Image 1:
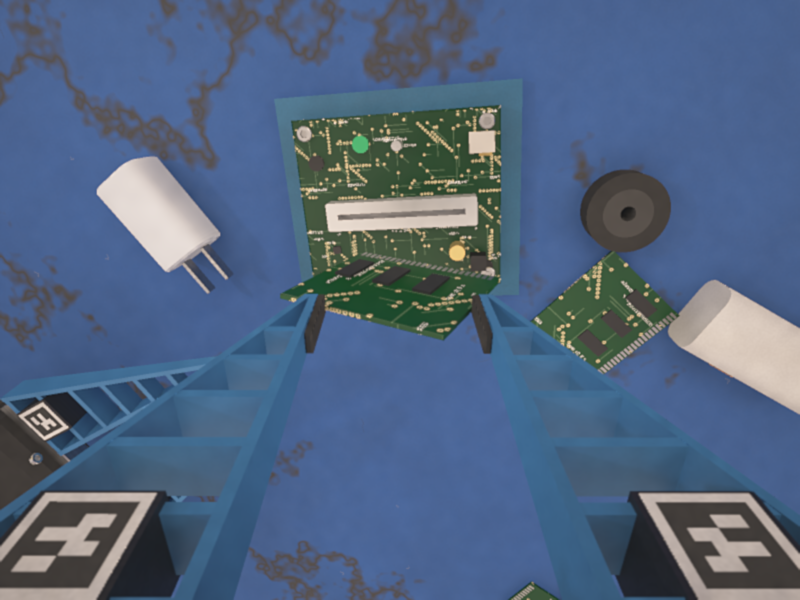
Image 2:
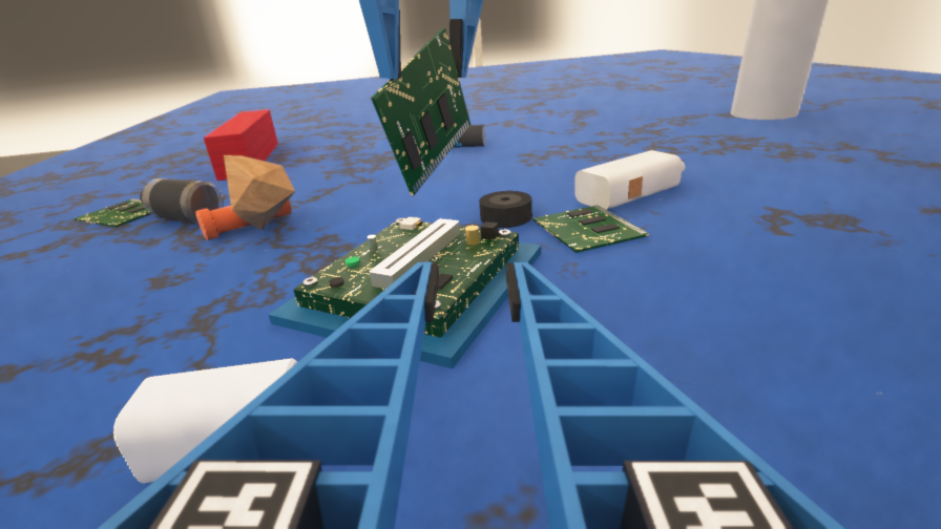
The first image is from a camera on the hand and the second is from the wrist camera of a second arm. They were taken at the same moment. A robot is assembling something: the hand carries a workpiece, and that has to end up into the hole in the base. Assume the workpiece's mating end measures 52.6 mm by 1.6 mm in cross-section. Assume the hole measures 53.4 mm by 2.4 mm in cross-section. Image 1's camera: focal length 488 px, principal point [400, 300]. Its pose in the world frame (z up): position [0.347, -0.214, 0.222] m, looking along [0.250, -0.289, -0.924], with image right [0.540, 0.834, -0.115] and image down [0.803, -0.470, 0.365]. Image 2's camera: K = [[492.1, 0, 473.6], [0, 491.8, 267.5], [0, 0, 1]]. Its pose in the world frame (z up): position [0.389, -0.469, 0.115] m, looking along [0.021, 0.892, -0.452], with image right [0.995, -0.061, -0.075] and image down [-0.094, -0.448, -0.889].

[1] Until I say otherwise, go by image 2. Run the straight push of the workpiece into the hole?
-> Not yet. Swing the workpiece's rear end 11 degrees right and 19 degrees to the far side, pivoting on its leading end. Twist it 5 degrees counterclockwise, as seen from its rear end. Move the workpiece 15.8 mm left and 5.2 mm to the near side. Then slide it straight in.

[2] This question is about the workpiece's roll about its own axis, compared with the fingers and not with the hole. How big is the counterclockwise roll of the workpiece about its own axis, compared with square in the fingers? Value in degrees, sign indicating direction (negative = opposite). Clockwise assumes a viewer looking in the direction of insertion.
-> 0
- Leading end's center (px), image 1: [427, 265]
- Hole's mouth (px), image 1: [400, 214]
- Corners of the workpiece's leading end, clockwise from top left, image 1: [364, 251], [498, 276], [498, 281], [364, 255]
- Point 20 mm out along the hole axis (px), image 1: [394, 225]
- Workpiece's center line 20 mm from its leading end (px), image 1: [399, 284]
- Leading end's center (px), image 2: [442, 158]
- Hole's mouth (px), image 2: [418, 243]
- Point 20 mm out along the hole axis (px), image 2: [412, 203]
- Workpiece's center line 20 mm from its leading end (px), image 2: [430, 119]
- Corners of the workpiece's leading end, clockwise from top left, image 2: [467, 125], [470, 125], [414, 195], [411, 194]
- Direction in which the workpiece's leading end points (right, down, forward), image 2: [0.22, 0.66, 0.72]
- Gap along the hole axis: 37.9 mm
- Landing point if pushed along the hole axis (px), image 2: [451, 235]
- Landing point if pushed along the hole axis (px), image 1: [432, 238]
